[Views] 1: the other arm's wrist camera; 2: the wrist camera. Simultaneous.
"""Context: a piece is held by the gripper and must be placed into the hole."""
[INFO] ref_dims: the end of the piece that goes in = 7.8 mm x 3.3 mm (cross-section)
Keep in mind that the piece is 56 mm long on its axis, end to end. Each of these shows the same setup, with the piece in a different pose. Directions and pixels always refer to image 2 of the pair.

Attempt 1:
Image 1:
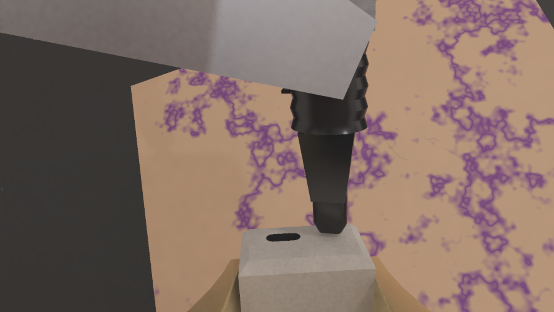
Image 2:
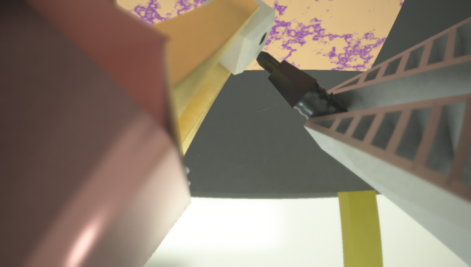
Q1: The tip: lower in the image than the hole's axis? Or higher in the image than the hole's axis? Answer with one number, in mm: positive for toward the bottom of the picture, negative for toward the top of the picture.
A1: 6.3
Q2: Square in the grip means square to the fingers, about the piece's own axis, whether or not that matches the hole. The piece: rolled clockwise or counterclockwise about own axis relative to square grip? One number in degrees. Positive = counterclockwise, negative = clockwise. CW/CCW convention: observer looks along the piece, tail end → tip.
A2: -16
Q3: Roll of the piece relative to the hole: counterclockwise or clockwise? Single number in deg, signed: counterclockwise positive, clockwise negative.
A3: -16
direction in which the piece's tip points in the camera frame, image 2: [-0.74, -0.66, 0.08]
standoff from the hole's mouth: 1.1 mm

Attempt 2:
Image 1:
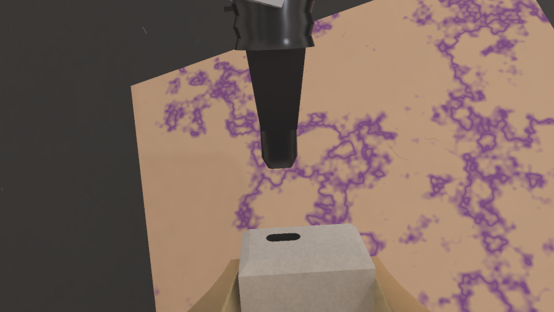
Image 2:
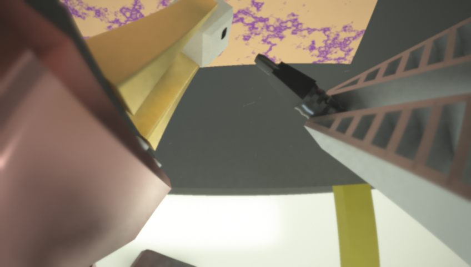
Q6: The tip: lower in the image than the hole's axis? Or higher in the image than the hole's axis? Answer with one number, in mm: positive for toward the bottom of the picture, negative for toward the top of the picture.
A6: 0.0
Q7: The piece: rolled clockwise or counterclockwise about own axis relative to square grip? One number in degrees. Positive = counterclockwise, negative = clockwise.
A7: 0
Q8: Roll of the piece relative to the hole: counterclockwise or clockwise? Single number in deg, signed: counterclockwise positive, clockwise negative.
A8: 0
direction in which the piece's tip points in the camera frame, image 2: [-0.78, -0.63, 0.04]
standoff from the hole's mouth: 17.3 mm
